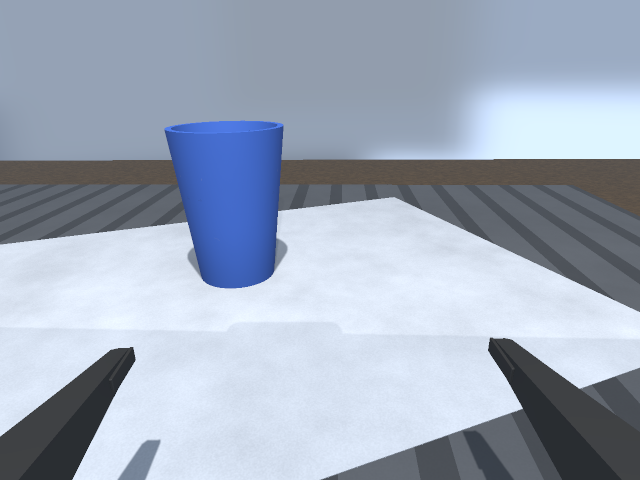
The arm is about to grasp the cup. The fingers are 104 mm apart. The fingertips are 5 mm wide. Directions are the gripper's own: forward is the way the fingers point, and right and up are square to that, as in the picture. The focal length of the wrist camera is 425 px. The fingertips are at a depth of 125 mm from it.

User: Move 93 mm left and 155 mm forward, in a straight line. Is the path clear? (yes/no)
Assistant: no

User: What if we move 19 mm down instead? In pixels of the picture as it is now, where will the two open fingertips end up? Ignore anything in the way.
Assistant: (145, 406) and (480, 396)

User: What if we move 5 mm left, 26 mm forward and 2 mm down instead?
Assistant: (148, 314) and (444, 307)
